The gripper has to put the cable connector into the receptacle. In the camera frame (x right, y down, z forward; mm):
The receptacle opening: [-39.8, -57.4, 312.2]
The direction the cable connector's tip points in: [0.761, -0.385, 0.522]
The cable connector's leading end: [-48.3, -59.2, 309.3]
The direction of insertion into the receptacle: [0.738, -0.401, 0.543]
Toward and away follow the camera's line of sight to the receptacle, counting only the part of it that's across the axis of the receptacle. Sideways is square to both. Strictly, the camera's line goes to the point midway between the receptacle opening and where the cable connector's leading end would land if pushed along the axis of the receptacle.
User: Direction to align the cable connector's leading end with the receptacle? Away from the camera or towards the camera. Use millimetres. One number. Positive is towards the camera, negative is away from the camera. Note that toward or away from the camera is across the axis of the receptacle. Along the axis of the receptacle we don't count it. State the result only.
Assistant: 3
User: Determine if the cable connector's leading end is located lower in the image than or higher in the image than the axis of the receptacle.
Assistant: higher
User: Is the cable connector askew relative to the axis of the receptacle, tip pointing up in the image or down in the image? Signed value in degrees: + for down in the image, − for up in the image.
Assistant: 1
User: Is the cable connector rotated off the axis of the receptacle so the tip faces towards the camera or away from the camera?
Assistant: towards
